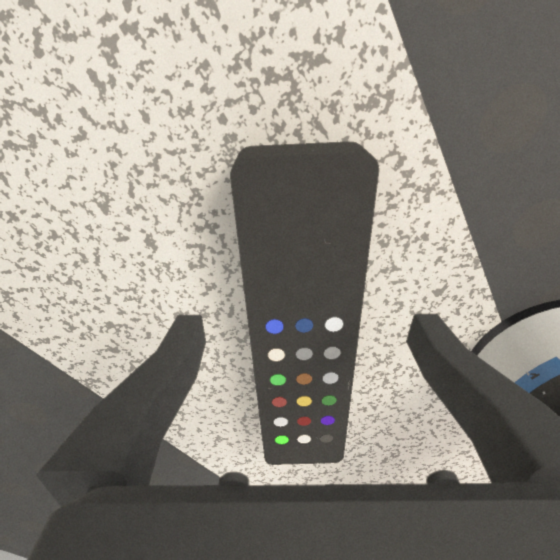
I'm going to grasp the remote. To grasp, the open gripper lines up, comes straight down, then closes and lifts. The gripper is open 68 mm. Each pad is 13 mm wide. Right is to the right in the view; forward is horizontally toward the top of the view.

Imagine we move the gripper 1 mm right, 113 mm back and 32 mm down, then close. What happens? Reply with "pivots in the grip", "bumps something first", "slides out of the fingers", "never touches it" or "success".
success
